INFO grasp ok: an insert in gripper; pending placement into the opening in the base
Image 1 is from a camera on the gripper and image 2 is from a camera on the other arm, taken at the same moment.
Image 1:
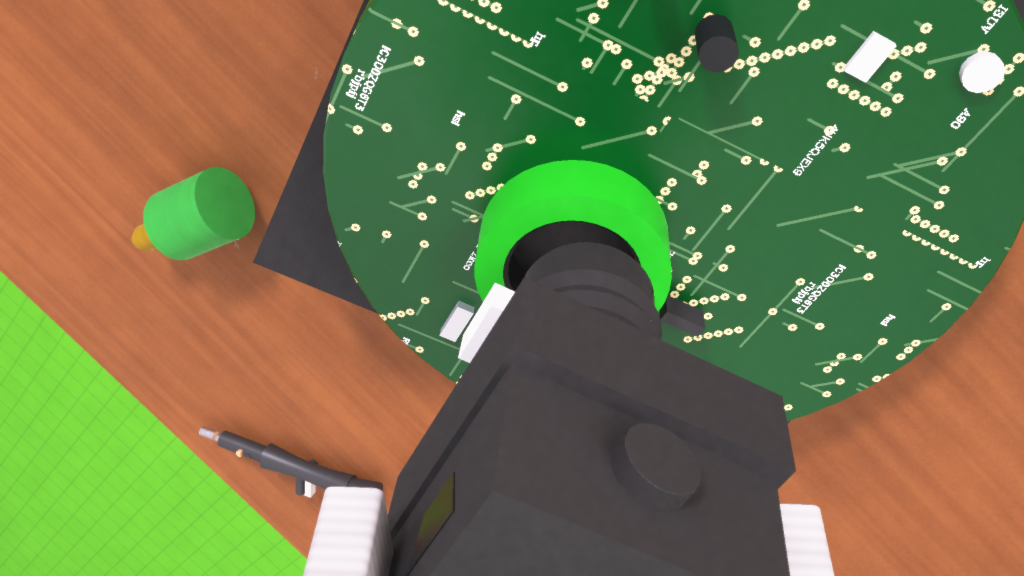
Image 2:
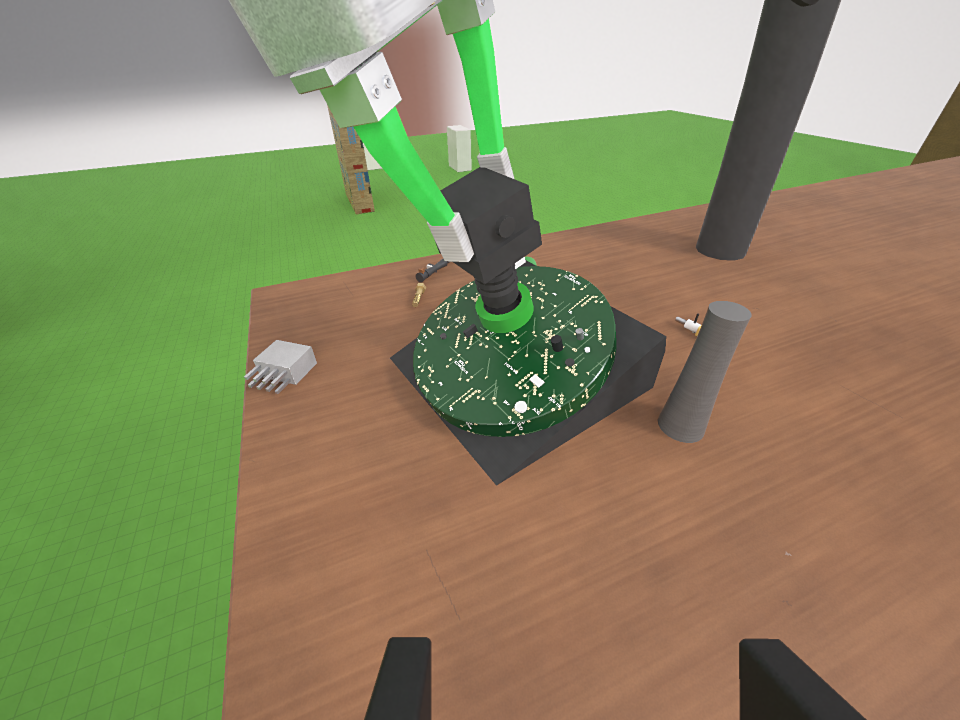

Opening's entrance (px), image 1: [572, 277]
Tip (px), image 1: [587, 295]
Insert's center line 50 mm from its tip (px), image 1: [575, 483]
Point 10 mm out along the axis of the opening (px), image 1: [571, 308]
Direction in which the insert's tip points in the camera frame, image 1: [0.10, -0.58, 0.80]
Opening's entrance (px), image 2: [502, 300]
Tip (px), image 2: [500, 295]
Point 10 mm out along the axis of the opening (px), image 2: [498, 290]
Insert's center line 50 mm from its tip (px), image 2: [485, 235]
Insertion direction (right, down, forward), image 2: [0.30, 0.62, 0.72]
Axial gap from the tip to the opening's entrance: 8.0 mm
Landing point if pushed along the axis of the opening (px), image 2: [503, 303]
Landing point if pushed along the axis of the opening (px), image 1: [587, 270]
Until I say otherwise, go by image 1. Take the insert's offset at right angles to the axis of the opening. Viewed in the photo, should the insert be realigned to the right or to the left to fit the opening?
Left
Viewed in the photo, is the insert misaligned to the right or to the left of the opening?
Right
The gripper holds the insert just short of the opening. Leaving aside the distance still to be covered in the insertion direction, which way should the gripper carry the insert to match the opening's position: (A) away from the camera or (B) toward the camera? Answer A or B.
A
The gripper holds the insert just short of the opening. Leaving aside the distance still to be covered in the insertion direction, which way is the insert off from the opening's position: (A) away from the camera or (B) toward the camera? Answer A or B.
B
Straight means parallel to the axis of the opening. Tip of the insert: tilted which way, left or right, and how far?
2° to the right
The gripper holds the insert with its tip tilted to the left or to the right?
The tip is tilted to the right.
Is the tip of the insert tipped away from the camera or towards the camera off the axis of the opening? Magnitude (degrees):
Away, 4°
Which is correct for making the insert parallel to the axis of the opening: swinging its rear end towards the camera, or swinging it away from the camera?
Away
